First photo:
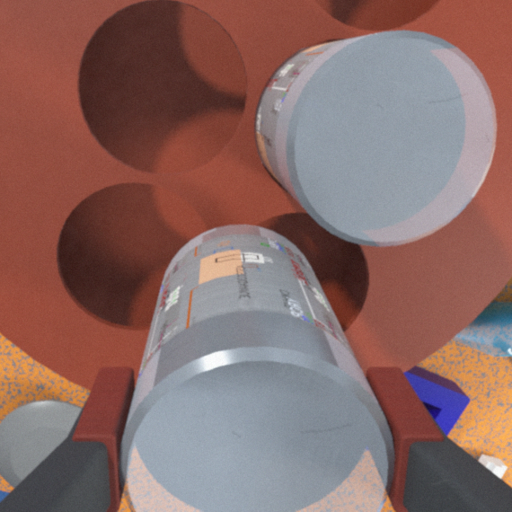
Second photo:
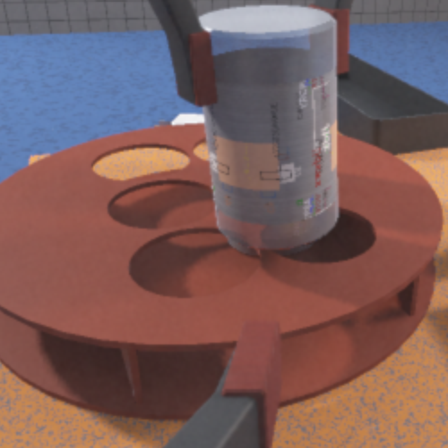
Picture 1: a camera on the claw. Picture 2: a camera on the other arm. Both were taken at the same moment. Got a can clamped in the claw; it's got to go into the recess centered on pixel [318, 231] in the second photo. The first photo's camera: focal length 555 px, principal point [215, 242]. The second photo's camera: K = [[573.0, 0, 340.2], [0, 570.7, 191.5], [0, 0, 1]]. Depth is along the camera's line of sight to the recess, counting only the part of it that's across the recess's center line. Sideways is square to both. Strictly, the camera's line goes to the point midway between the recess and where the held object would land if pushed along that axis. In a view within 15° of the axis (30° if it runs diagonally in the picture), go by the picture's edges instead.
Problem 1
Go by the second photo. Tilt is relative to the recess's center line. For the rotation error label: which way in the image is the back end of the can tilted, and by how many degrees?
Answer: Left, 3°

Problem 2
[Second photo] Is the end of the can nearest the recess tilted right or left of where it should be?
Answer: right

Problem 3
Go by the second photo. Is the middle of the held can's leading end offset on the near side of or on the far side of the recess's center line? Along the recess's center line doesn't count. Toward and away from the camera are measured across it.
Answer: Near side

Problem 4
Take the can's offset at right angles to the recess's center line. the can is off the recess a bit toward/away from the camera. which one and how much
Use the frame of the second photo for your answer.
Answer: toward, 13.4 mm

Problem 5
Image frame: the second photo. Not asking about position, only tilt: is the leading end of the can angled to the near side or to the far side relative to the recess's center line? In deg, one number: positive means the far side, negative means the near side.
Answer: 2

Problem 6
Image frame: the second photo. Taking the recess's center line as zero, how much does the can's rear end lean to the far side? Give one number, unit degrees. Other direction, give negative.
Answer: -2
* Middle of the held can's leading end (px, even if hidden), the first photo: [238, 298]
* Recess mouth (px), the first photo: [295, 285]
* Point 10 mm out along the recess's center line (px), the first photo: [300, 295]
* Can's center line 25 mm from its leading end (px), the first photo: [241, 327]
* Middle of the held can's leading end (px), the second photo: [278, 218]
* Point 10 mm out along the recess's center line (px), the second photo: [319, 215]
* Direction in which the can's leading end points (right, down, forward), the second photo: [0.01, 0.88, 0.47]
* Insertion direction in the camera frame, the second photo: [-0.04, 0.90, 0.44]
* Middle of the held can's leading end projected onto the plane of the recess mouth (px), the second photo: [278, 244]
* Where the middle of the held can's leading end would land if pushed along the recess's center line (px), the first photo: [235, 284]

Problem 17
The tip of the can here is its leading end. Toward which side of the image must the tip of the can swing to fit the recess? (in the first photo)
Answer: Left

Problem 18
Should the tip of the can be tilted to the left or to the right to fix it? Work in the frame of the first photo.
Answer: The tip should be tilted to the left.
